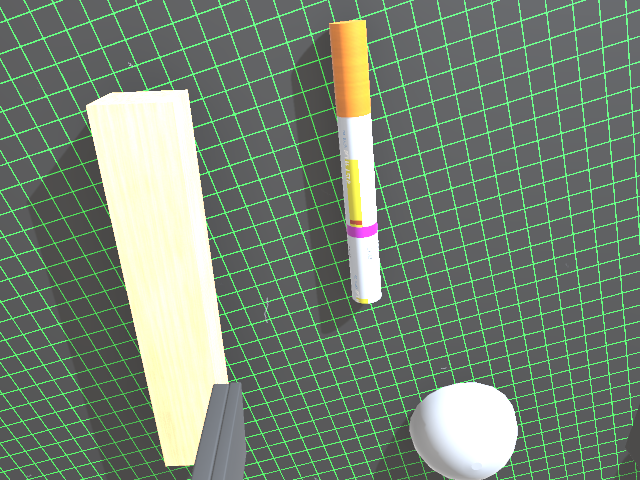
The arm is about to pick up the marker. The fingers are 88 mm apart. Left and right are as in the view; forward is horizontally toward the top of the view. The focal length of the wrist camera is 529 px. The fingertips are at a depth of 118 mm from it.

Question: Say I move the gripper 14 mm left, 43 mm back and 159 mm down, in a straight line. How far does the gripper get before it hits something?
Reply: All the way

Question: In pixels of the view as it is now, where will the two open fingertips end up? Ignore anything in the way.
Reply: [254, 262] and [420, 261]

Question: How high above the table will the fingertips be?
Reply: 9 mm

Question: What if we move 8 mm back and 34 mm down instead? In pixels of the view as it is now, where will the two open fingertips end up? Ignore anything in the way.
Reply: [258, 352] and [563, 349]

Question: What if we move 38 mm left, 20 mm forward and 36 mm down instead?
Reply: [111, 263] and [440, 261]
